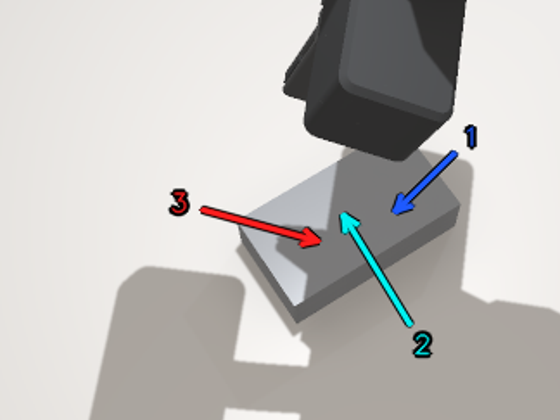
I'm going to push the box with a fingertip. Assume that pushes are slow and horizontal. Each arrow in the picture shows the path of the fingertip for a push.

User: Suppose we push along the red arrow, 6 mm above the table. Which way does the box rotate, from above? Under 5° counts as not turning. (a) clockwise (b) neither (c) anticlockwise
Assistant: c
